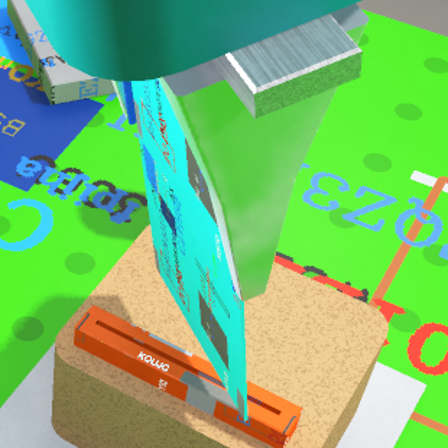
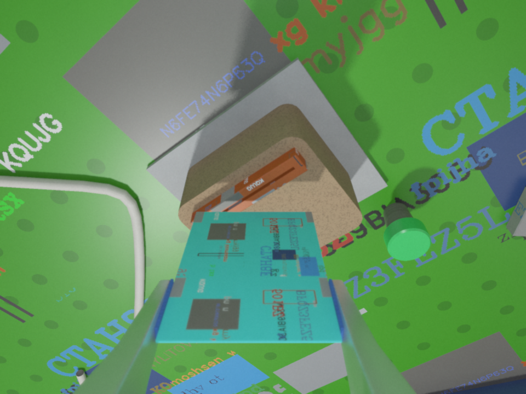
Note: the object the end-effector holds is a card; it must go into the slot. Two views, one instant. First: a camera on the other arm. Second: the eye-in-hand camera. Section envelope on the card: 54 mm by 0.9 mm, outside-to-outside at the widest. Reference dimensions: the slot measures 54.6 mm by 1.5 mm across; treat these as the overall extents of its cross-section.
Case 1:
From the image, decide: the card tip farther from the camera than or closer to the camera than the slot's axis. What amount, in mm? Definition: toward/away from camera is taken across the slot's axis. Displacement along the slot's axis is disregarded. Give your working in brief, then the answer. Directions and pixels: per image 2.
Image 2: leading end at [254, 212], slot at [246, 197]
Image 1: leading end at [199, 340], slot at [185, 366]
Let g be the gap along the axis, d the offset away from image 2's camera, and s the offset to the right in image 2
s ≈ 3.6 mm
In image 2 it looks 6.8 mm out along the axis: 0.58 g + 0.81 d - 0.01 s = 6.8
In image 1 it looks 2.3 mm across the axis (right is positive): 0.85 d - 0.53 s = 2.3
Solving: g = 4.9 mm, d = 5.0 mm
Answer: farther, 5.0 mm
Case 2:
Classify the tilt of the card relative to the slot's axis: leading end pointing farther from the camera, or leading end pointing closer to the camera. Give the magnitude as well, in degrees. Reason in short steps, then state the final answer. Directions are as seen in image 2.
If it were straight, the card would be seen about 37° from end-on
It's seen about 26° from end-on
Its rear end leans 37 - 26 = 11° closer to the camera, so its leading end points farther from the camera
Answer: farther, 11 degrees
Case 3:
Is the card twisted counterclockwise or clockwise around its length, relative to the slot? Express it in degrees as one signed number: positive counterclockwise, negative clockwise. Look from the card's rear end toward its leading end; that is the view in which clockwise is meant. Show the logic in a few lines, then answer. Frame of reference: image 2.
Across its leading end, its midline runs from [199, 212] to [308, 212]
Matched to the slot, that would run from [211, 240] to [298, 181]
So it's rolled about 37° clockwise
Answer: -37
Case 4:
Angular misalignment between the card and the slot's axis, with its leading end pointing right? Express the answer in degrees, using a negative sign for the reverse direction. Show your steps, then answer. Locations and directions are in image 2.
Leading end at [254, 212]
50 mm back along its center line: [251, 272]
If it were straight, that would be at [253, 293]
The difference has a component of 2.5 px left
At about 2.7 px/mm, that's 2.5 / 2.7 = 0.9 mm
Its rear end leans asin(0.9 / 50) = 1° that way, so its leading end points right
Answer: +1
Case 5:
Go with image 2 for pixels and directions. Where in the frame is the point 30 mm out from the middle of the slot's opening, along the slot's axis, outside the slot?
[245, 239]
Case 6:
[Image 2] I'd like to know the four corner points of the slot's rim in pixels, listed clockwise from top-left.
[203, 223], [291, 167], [293, 169], [205, 225]
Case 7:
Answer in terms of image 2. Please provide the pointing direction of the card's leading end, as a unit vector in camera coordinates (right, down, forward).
[0.00, -0.40, 0.92]
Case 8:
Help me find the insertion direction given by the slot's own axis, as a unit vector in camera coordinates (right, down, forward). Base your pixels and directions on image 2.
[-0.01, -0.58, 0.82]
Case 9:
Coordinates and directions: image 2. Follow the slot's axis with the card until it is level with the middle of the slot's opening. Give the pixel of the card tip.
[254, 206]
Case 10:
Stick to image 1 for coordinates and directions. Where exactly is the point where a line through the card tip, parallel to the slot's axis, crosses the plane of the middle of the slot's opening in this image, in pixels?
[197, 351]
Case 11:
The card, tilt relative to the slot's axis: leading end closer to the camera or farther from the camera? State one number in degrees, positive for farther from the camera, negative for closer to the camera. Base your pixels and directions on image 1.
+7
